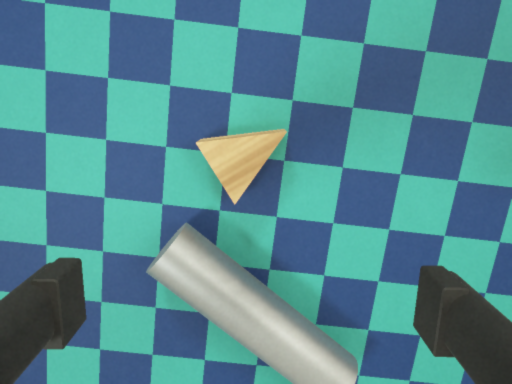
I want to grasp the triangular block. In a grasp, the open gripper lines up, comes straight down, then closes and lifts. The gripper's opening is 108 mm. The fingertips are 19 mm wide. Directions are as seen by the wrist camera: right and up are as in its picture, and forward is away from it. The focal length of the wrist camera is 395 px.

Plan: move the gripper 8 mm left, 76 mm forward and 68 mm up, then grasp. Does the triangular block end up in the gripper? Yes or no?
Yes
